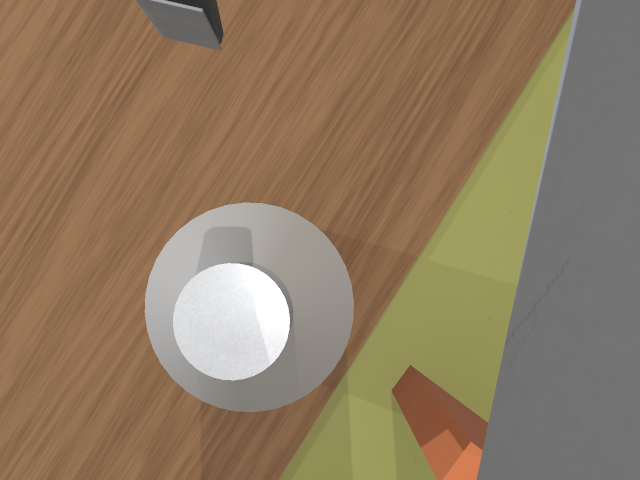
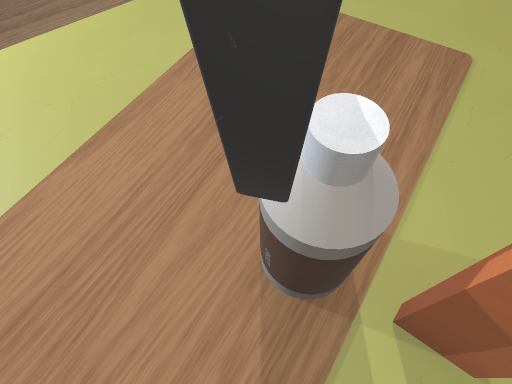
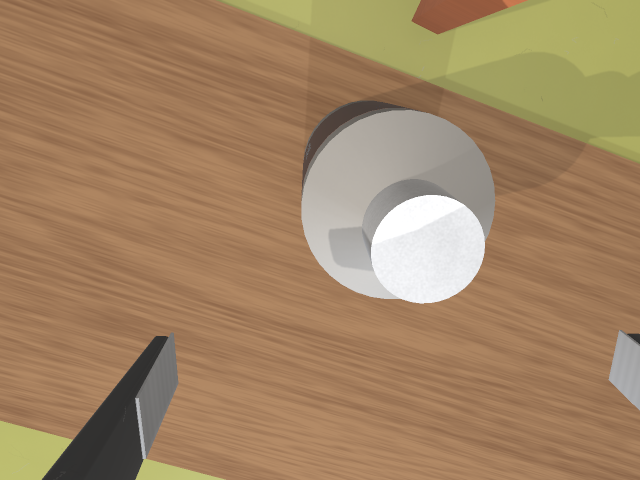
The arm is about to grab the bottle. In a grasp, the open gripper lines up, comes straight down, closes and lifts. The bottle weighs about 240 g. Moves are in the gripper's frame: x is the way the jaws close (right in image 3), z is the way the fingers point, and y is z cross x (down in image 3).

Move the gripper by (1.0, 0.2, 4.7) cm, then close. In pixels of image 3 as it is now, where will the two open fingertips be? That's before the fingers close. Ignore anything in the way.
(247, 285) and (558, 284)

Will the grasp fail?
Yes.

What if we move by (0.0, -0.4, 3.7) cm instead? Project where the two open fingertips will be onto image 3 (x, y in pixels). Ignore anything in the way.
(207, 279) and (542, 278)

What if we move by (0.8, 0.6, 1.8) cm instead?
(225, 343) and (598, 340)
